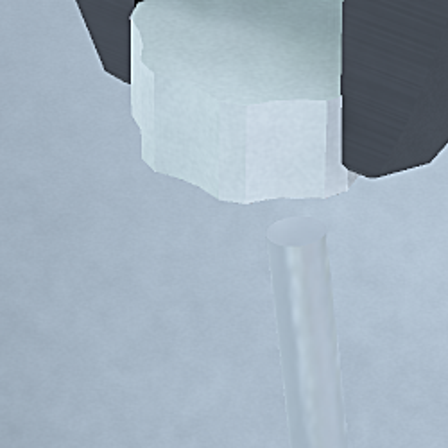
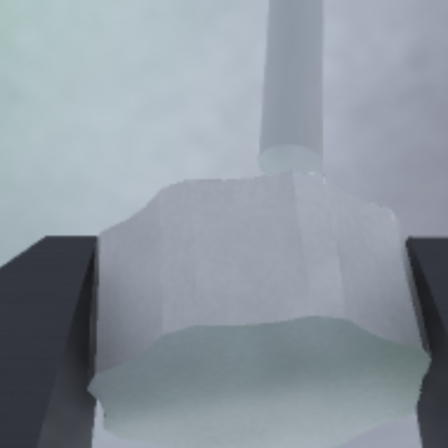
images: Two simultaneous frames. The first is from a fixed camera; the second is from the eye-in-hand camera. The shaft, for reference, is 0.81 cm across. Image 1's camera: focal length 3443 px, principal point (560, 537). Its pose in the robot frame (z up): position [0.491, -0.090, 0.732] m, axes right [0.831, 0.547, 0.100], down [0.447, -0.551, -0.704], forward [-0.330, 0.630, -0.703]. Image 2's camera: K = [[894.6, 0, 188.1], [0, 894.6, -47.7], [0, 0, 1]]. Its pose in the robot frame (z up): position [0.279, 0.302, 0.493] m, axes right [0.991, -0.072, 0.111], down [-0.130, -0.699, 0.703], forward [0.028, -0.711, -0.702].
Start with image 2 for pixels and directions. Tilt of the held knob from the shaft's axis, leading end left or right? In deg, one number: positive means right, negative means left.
-9

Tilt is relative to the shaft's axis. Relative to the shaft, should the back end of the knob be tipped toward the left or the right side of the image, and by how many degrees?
Toward the left side, 9 degrees

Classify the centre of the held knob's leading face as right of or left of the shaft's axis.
Left

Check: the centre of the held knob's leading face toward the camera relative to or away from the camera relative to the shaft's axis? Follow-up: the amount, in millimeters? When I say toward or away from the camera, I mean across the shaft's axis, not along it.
Toward, 1 mm
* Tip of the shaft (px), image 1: (296, 231)
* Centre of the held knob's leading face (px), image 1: (264, 129)
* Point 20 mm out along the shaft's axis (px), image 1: (281, 97)
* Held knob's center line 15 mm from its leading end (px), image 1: (266, 32)
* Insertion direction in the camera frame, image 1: [0.05, 0.82, 0.57]
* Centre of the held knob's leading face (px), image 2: (247, 257)
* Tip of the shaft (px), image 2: (290, 163)
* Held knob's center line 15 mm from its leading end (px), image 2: (260, 393)
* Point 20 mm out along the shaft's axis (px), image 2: (285, 318)
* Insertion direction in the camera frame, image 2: [0.11, -0.67, 0.74]
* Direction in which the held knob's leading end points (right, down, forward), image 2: [-0.04, -0.67, 0.74]
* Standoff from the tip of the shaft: 14 mm
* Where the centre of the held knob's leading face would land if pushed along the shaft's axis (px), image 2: (254, 156)
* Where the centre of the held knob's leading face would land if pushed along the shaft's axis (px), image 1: (274, 219)

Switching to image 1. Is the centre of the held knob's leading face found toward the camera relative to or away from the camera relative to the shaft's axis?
Away

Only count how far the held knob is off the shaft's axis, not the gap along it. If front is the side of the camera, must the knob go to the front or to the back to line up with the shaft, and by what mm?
To the front, 4 mm.

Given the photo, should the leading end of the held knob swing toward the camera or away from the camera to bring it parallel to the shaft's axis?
Toward

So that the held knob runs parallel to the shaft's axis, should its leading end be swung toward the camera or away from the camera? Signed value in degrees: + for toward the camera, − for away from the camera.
6
